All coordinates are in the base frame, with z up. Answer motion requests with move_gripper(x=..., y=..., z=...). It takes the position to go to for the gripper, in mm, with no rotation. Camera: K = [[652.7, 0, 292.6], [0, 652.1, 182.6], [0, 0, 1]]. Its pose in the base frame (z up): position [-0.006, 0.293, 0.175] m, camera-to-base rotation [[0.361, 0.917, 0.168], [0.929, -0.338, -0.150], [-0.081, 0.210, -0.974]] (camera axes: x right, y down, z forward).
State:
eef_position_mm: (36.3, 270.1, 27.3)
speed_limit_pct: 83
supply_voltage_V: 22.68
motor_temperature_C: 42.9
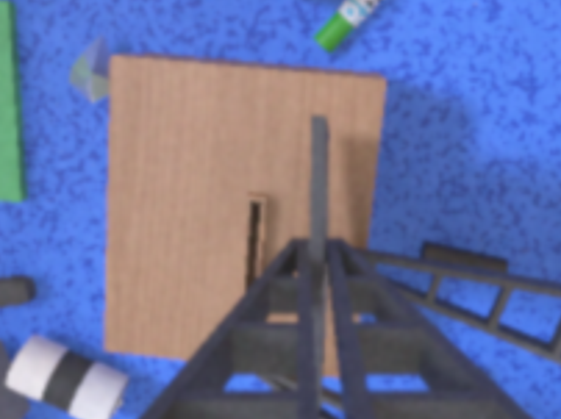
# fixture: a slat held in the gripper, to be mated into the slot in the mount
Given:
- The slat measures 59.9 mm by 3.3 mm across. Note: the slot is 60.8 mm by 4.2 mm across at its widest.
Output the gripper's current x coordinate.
36.3

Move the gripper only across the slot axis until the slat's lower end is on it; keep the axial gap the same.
move_gripper(x=50.6, y=235.7, z=27.3)

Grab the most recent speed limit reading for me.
83%
